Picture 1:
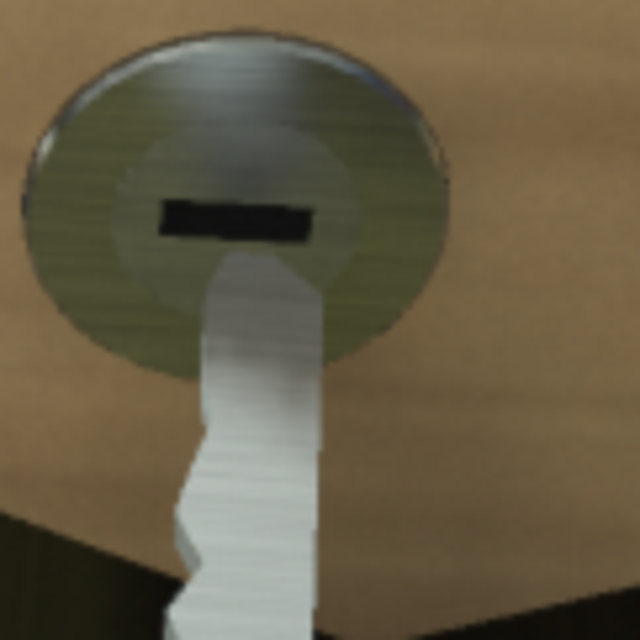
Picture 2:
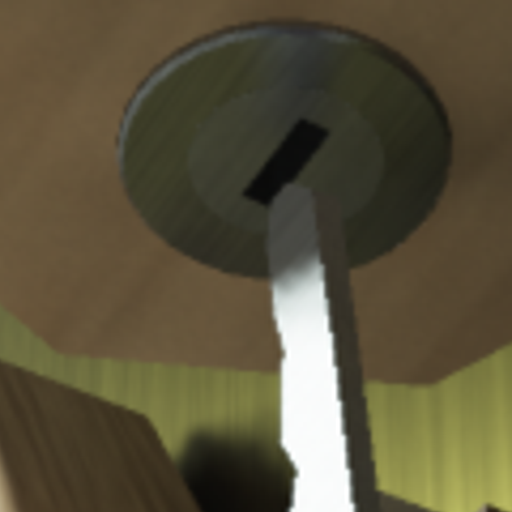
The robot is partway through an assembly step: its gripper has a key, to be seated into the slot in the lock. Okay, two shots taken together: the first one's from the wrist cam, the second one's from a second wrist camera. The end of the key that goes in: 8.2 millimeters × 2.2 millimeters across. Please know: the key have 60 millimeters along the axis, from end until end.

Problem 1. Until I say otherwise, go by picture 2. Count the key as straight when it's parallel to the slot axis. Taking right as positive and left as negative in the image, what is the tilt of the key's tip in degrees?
-4°
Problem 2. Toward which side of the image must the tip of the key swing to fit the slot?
Right
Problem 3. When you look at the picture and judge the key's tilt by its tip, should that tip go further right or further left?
The tip should go further right.
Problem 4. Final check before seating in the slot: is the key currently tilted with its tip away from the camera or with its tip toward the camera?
It is tilted with its tip 7° toward the camera.
